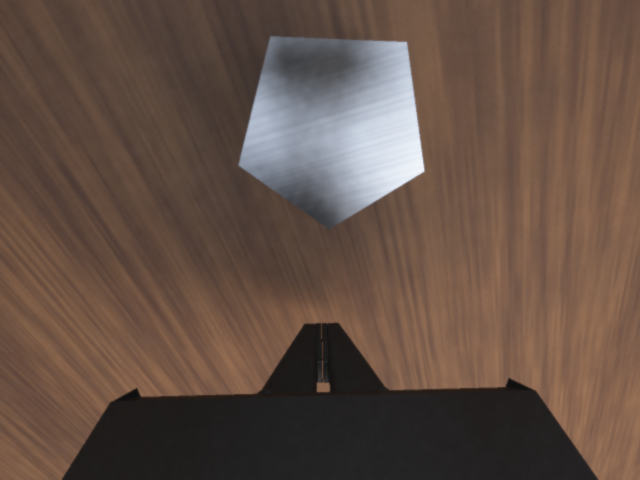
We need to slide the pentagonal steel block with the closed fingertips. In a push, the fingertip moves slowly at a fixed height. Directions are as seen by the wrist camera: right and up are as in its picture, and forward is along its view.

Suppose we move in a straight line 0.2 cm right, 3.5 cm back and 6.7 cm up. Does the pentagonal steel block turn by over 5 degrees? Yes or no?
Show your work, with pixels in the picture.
The push goes from (321, 332) to (327, 168).
In the picture, it goes mostly up.
The center of mass is at (330, 127).
The push's line passes through the center of mass.
Pushing up, through the center of mass, slides it with almost no turn.
Answer: No
